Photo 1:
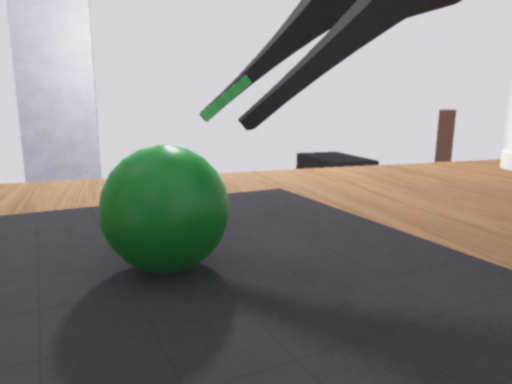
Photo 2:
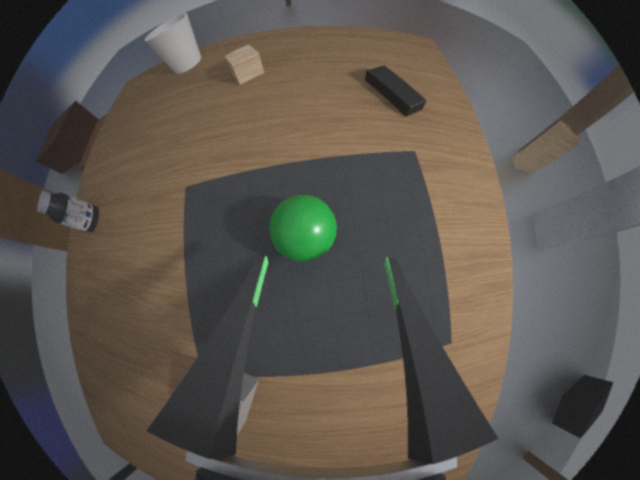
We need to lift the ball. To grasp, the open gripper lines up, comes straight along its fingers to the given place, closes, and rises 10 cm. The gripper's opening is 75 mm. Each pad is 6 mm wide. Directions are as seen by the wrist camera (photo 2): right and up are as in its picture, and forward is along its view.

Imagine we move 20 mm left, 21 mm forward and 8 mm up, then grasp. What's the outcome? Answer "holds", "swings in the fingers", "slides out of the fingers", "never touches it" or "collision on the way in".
slides out of the fingers

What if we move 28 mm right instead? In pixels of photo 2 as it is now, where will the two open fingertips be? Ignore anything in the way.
(311, 259) and (424, 259)

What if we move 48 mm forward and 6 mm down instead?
(280, 262) and (368, 263)

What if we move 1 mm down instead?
(267, 260) and (385, 261)

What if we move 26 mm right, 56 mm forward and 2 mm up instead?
(311, 252) and (394, 252)
